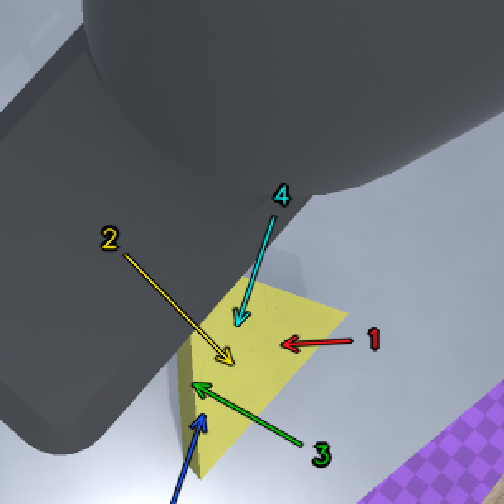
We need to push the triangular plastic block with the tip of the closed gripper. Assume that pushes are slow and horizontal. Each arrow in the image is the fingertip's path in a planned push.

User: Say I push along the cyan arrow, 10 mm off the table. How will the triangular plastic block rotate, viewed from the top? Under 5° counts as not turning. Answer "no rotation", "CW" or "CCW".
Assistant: no rotation
